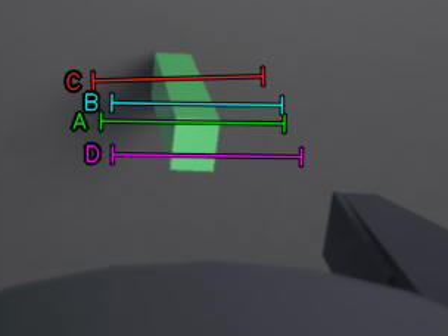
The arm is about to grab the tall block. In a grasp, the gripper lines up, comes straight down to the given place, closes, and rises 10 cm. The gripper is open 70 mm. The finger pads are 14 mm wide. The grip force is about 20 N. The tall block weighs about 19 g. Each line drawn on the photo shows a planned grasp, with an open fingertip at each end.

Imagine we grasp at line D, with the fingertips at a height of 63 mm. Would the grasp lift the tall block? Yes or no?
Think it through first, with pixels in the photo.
Open fingertips: (112, 154) and (301, 157)
Way in: clear.
Between the pads: nothing. They close 3 mm short of it.
Answer: No
